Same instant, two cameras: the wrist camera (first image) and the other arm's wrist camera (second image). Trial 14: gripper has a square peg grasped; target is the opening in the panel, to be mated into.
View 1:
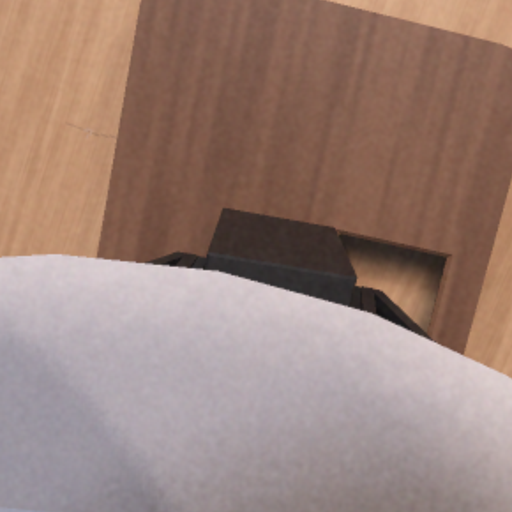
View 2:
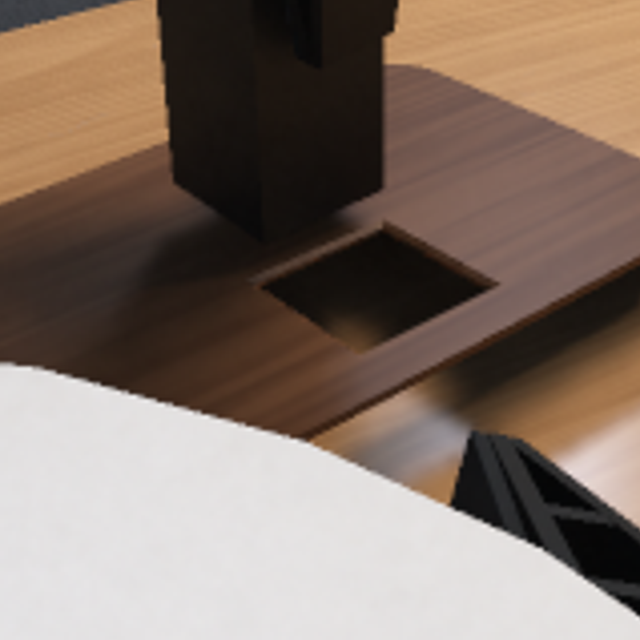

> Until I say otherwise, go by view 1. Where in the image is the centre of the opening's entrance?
(381, 298)

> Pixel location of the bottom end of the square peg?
(269, 271)

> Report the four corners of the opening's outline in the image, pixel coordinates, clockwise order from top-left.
(339, 234), (447, 258), (420, 361), (315, 339)

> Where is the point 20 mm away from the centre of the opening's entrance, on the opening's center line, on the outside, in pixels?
(389, 324)

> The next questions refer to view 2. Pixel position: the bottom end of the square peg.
(277, 188)

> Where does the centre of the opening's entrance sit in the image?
(372, 282)

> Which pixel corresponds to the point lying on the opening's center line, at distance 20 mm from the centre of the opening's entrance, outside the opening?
(366, 161)

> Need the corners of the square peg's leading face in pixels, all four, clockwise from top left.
(177, 185), (289, 138), (380, 191), (264, 244)

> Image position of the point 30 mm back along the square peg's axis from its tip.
(270, 17)

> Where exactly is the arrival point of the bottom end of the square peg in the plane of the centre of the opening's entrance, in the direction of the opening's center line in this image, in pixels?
(280, 215)

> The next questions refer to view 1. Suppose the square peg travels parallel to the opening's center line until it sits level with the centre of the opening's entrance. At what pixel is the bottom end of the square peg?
(271, 265)

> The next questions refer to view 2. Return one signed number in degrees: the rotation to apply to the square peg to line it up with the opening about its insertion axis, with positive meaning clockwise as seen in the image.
2

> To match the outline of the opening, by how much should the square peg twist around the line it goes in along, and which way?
Clockwise, 2°.

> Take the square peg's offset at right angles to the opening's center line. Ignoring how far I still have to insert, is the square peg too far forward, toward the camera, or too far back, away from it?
It's too far back.

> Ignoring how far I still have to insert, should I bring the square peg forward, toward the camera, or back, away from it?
I should bring it forward.

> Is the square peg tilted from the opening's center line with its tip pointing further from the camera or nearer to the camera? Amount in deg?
further, 3 degrees

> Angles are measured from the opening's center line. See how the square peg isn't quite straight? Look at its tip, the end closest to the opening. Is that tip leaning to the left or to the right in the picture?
Left

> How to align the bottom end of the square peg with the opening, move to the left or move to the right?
right

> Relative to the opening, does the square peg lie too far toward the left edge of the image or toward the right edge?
It lies too far toward the left edge.

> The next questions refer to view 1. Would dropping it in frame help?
Yes
